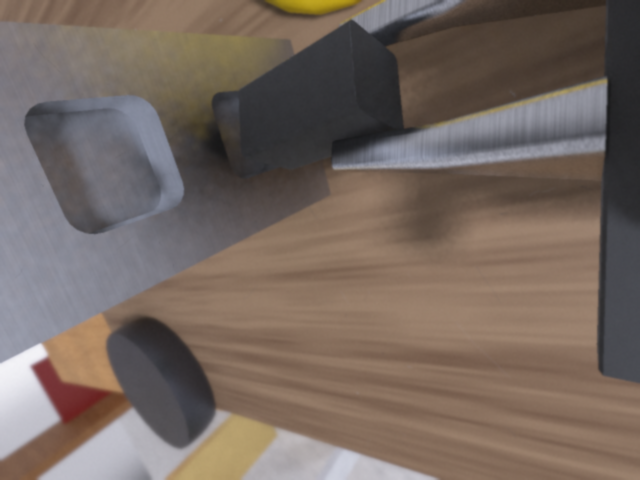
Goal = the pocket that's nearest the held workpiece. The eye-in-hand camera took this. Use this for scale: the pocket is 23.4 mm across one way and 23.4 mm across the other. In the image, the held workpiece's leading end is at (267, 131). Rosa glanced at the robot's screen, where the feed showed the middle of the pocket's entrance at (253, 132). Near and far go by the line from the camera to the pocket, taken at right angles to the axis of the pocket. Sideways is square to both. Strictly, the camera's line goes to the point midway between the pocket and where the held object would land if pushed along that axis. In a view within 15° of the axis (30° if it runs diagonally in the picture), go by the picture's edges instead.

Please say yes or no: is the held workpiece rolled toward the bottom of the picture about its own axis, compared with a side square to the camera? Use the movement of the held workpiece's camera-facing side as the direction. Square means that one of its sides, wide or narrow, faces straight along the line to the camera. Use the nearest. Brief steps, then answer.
Across its tip, its midline runs from (266, 98) to (269, 164)
Square to the camera, that would run from (251, 97) to (282, 163)
So it's rolled about 32° toward the top of the picture
Final answer: no

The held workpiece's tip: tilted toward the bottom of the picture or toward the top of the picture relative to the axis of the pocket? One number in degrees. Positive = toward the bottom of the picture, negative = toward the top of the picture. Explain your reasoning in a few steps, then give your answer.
Tip at (267, 131)
30 mm back along its center line: (358, 89)
If it were straight, that would be at (361, 100)
The difference has a component of 12.4 px toward the top of the picture
At about 4.8 px/mm, that's 12.4 / 4.8 = 2.6 mm
Its rear end leans asin(2.6 / 30) = 5° that way, so its tip points toward the bottom of the picture
Final answer: +5

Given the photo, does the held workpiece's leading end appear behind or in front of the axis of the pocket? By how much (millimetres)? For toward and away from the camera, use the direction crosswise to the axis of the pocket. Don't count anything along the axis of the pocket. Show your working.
Tip at (267, 131), pocket at (253, 132)
Gap along the axis ≈ 7.2 mm
Pushed straight in, it lands at (250, 136)
Its miss has a component of 4.5 px toward the viewer
Scale that way ≈ 2.53 px/mm
Offset = 4.5 / 2.53 = 1.8 mm
Final answer: in front, 1.8 mm

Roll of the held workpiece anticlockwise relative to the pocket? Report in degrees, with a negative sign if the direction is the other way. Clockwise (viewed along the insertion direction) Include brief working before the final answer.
Across its tip, its midline runs from (266, 98) to (269, 164)
Matched to the pocket, that would run from (255, 96) to (279, 164)
So it's rolled about 24° clockwise
Final answer: -24

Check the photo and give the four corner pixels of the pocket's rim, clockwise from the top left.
(207, 93), (269, 87), (290, 163), (236, 182)

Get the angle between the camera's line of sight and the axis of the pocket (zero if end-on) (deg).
44 deg

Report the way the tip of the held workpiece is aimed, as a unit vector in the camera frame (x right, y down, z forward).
[-0.76, 0.13, 0.64]

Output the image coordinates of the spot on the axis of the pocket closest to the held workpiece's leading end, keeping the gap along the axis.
(270, 126)
